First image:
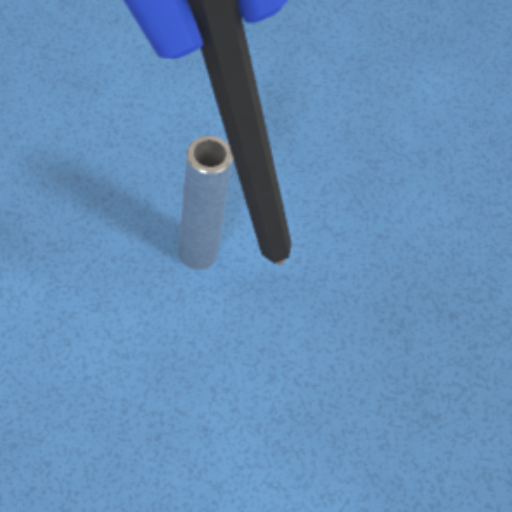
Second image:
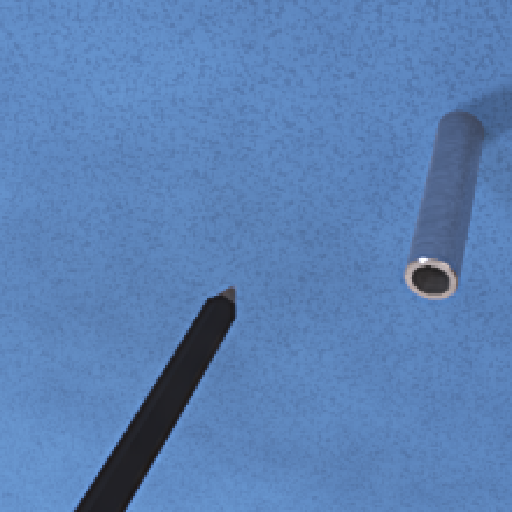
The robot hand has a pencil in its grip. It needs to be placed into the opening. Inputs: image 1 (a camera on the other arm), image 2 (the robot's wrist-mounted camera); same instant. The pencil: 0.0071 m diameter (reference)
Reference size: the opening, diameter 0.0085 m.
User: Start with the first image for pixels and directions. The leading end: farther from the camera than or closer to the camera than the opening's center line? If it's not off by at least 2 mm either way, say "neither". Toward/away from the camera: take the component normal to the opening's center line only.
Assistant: closer
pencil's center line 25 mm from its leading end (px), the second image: x=195, y=353
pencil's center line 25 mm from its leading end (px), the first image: x=268, y=216
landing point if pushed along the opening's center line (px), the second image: x=248, y=252
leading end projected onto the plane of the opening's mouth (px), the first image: x=274, y=285
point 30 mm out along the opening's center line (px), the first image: x=218, y=78
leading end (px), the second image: x=234, y=286
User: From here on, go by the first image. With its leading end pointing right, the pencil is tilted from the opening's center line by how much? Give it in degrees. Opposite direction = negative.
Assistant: 12
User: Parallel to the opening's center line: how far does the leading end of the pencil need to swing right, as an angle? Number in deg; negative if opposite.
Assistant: -12
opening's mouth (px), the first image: x=209, y=153
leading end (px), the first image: x=280, y=264
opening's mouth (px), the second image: x=430, y=280
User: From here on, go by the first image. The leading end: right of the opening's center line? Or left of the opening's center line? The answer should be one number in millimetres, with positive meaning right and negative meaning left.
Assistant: 21.5
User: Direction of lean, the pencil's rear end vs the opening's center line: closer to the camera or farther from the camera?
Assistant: closer
